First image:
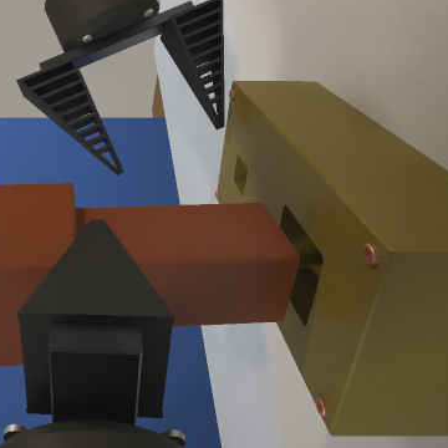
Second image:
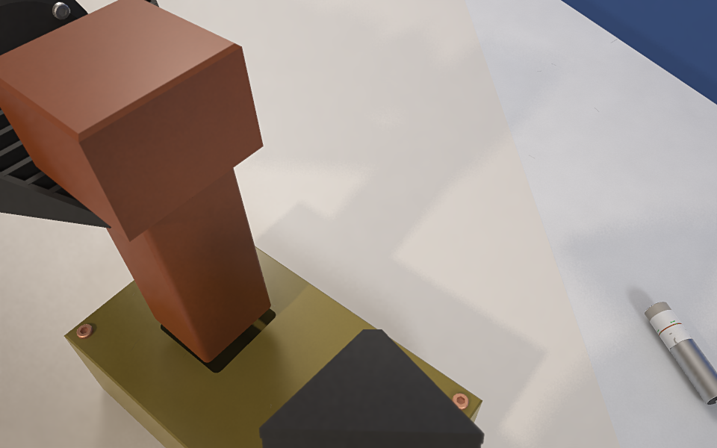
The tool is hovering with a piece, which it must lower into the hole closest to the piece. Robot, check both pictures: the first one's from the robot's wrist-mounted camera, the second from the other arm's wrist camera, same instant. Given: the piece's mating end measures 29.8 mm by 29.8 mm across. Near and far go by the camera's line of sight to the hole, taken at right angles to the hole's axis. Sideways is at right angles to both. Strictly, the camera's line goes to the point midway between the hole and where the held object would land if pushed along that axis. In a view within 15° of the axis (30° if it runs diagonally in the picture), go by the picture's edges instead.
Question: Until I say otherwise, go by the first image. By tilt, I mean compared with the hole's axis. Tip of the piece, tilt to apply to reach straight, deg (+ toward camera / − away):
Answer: 3°
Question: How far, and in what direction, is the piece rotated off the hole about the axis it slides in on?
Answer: 2 degrees clockwise
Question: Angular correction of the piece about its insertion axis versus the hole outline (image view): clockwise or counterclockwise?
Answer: counterclockwise
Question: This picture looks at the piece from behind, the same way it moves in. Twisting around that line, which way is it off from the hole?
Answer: Clockwise.
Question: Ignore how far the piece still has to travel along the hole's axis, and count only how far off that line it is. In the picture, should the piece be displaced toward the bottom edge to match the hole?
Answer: Yes
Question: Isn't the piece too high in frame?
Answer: Yes
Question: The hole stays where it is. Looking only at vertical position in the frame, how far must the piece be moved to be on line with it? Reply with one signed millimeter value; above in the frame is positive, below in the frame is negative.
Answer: -1.0 mm
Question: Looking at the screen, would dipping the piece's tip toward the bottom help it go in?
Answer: Yes
